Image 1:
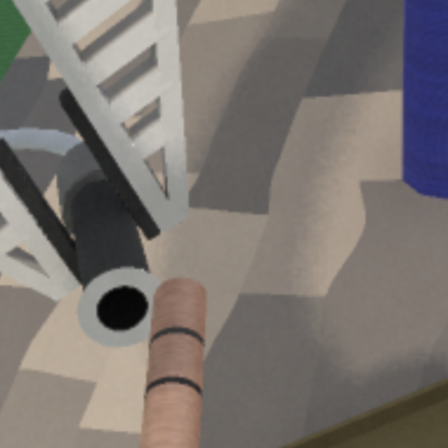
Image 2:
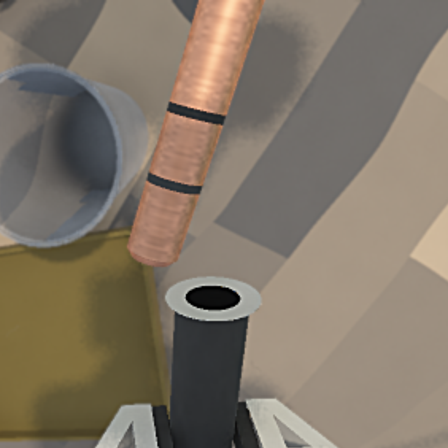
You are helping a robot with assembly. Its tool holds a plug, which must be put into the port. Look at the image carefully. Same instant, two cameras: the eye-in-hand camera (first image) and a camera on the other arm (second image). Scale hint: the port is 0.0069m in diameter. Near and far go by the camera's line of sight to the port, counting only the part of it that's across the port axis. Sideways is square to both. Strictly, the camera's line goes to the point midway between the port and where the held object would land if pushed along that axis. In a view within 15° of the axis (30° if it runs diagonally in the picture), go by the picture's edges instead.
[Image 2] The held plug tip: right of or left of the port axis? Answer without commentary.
left

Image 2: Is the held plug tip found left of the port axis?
yes

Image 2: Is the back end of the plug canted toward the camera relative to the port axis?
no

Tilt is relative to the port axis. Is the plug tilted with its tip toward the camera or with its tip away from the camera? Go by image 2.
It's tilted 10° with its tip toward the camera.

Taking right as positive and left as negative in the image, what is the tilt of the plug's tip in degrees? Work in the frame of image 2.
-15°

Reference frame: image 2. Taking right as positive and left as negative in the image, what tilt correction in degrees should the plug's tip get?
15°

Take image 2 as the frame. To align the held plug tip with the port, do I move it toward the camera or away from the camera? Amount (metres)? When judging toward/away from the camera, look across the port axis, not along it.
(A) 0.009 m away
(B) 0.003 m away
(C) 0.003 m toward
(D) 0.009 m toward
B

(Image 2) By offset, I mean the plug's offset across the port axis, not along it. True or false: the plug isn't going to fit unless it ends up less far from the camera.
False
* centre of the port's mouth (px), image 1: (122, 308)
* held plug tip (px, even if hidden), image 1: (180, 291)
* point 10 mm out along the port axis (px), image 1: (130, 349)
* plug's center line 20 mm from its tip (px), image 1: (171, 418)
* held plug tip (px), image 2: (150, 260)
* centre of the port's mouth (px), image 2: (212, 297)
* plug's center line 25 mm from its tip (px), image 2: (221, 31)
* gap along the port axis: 0.006 m
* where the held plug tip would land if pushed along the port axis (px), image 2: (148, 306)
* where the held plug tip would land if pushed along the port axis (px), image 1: (172, 266)
